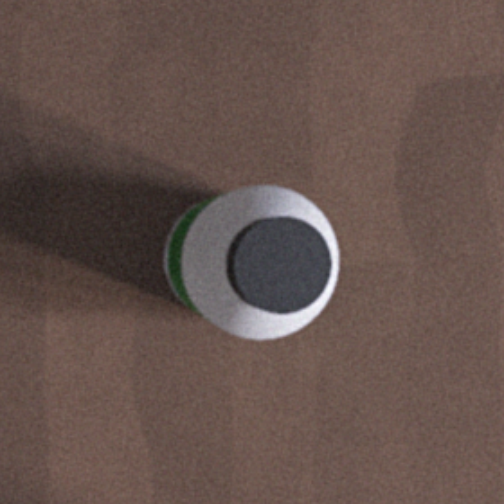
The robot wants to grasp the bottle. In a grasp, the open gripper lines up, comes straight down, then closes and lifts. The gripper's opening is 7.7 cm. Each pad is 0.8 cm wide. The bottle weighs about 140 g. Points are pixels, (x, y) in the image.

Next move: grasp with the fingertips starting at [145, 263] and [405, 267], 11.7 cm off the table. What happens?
It's held firmly, and lifts cleanly.
